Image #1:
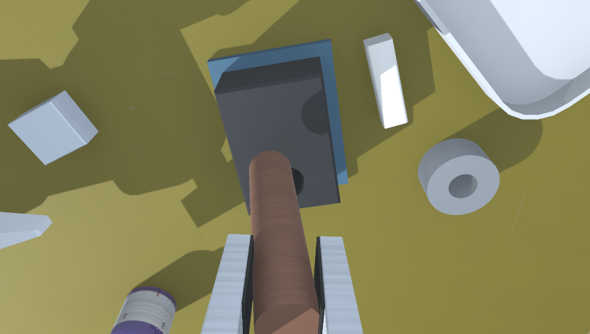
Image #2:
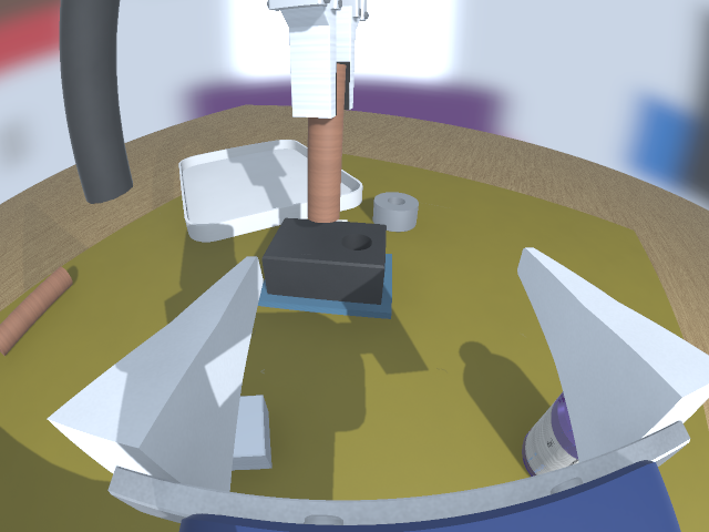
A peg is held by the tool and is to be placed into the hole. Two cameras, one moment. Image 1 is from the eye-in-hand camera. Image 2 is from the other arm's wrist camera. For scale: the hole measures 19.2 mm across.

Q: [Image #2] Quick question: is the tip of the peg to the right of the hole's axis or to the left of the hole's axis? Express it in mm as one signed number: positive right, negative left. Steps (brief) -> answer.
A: Tip at (323, 216), hole at (356, 241)
Gap along the axis ≈ 17.7 mm
Pushed straight in, it lands at (324, 242)
Its miss has a component of 32.7 px left
Scale that way ≈ 1.64 px/mm
Offset = 32.7 / 1.64 = 19.9 mm
=> -19.9
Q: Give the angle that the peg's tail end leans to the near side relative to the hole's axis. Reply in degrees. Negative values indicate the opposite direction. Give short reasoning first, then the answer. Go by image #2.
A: If it were straight, the peg would be seen about 63° from end-on
It's seen about 68° from end-on
Its tail end leans 68 - 63 = 5° to the far side, so its tip points to the near side
=> -5
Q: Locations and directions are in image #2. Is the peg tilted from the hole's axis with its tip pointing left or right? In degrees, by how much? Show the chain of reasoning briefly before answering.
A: Tip at (323, 216)
50 mm back along its center line: (325, 130)
If it were straight, that would be at (322, 132)
The difference has a component of 2.8 px right
At about 1.9 px/mm, that's 2.8 / 1.9 = 1.5 mm
Its tail end leans asin(1.5 / 50) = 2° that way, so its tip points left
=> Left, 2°
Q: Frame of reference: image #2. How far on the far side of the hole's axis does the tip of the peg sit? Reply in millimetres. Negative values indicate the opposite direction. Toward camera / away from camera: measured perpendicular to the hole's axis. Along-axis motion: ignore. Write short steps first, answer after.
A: Image #2: tip at (323, 216), hole at (356, 241)
Image #1: tip at (270, 169), hole at (286, 182)
Let g be the gap along the axis, d the offset away from image #2's camera, and s the offset to the right in image #2
s ≈ -20.0 mm
In image #2 it looks 13.9 mm out along the axis: 0.85 g + 0.53 d + 0.03 s = 13.9
In image #1 it looks -7.4 mm across the axis (right is positive): 0.95 d + 0.32 s = -7.4
Solving: g = 17.7 mm, d = -1.1 mm
=> -1.1
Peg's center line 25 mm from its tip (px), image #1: (273, 200)
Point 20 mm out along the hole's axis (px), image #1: (285, 206)
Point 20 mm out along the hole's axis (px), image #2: (357, 212)
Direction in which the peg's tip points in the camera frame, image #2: [-0.04, 0.87, 0.49]
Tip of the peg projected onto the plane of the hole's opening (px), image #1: (271, 150)
